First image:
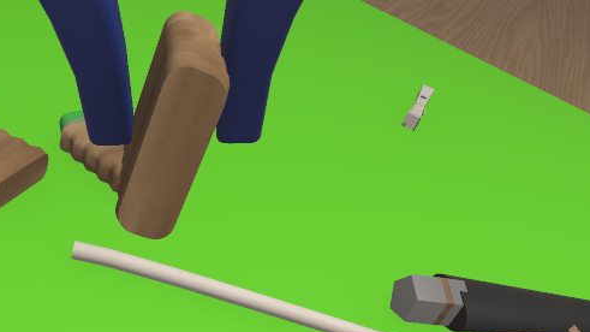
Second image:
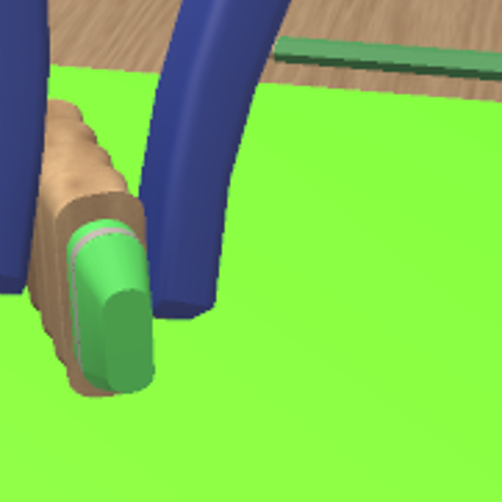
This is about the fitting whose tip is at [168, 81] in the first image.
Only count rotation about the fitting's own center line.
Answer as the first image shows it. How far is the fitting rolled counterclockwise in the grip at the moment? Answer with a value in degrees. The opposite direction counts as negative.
-21
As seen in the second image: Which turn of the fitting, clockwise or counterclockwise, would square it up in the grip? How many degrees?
Clockwise, 21°
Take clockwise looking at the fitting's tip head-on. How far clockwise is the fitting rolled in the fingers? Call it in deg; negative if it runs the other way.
-21
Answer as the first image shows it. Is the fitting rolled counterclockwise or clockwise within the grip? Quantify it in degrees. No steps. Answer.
Clockwise, 21°
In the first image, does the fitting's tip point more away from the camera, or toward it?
Away
